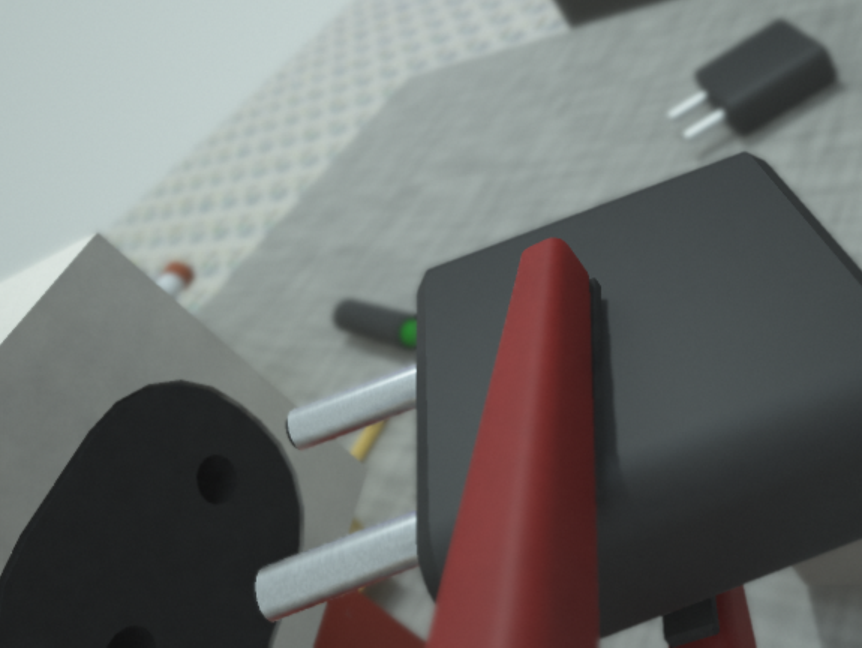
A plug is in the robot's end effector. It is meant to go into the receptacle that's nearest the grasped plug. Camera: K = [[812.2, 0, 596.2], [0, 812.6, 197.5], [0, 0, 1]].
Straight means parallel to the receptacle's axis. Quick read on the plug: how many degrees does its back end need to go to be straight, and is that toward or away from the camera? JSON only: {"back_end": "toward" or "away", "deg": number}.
{"back_end": "toward", "deg": 20.0}
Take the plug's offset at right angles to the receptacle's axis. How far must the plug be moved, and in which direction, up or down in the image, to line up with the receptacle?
2.0 mm down
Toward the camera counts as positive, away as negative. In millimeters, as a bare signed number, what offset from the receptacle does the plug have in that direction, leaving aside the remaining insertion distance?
2.5
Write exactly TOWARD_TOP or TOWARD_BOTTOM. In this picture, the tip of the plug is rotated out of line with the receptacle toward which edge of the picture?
TOWARD_BOTTOM
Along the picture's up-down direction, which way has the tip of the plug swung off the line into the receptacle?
Downward
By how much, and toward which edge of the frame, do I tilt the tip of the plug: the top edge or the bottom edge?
2.8° toward the top edge
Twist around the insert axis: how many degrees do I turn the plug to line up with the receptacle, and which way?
2.2°, counterclockwise
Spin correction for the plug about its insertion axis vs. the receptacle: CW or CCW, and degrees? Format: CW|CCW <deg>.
CCW 2.2
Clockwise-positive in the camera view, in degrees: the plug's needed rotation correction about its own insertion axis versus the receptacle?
-2.2°
